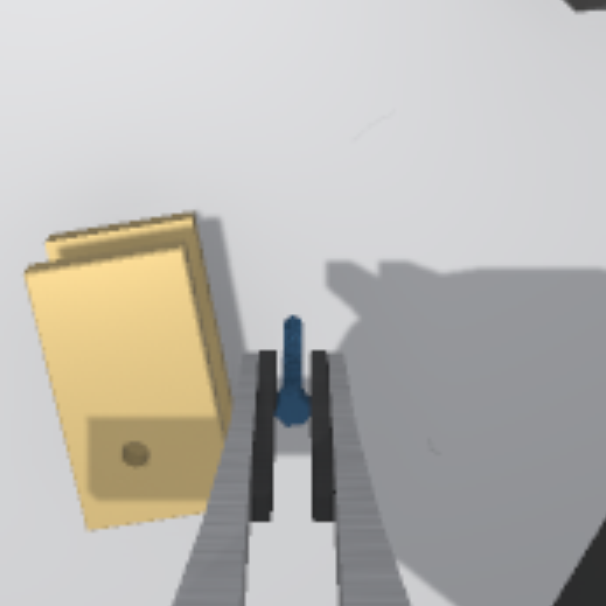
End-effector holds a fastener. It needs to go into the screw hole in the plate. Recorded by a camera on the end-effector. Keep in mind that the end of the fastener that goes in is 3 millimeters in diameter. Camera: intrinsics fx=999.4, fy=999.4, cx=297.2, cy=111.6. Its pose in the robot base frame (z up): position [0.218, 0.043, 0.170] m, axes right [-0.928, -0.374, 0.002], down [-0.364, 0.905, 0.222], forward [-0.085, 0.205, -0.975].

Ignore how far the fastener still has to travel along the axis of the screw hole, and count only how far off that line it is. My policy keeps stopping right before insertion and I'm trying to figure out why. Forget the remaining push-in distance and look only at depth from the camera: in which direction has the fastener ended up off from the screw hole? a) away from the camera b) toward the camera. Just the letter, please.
b
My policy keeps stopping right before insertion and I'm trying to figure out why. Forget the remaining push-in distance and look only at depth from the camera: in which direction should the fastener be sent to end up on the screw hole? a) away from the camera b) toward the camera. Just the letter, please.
a
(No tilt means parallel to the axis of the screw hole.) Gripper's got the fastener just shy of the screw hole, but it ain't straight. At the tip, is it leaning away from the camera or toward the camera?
Toward
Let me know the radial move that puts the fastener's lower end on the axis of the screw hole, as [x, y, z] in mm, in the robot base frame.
[14.3, 35.8, 0.0]
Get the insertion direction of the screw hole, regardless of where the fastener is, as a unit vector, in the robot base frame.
[0.00, 0.00, -1.00]
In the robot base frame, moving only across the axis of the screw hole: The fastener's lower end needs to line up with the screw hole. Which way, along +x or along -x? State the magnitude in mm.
+x, 14 mm
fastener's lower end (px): [293, 323]
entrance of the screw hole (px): [134, 456]
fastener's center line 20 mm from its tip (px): [292, 398]
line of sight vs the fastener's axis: 30°
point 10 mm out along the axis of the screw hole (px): [125, 491]
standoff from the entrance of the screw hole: 8 mm
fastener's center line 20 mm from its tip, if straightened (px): [292, 387]
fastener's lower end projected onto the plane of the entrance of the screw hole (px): [293, 301]
